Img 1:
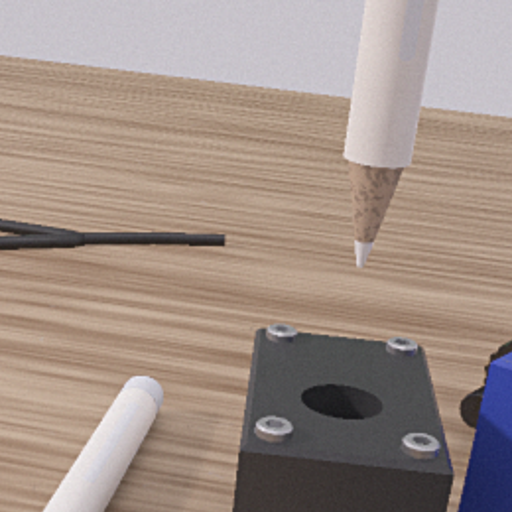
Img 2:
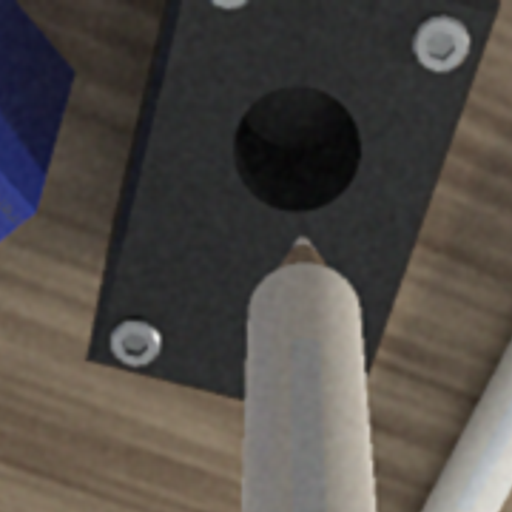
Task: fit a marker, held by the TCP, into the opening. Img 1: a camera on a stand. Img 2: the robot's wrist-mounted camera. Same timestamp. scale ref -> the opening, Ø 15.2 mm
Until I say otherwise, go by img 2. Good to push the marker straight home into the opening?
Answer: Yes. It's lined up and straight, so push it straight in.
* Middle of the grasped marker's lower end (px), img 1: (360, 266)
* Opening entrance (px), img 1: (341, 401)
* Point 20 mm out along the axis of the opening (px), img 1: (358, 297)
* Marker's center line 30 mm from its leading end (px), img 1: (389, 84)
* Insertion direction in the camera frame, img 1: [-0.08, 0.87, 0.48]
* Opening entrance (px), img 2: (297, 150)
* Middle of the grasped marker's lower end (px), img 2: (302, 241)
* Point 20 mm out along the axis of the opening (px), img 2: (298, 218)
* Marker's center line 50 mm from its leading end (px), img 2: (307, 480)
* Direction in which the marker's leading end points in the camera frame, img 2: [0.00, -0.62, 0.79]
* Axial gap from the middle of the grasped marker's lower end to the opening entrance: 26 mm
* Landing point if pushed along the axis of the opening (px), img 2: (300, 153)
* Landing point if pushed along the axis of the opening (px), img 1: (339, 400)
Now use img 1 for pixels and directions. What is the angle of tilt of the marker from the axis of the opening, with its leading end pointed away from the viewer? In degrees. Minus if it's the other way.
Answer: 1
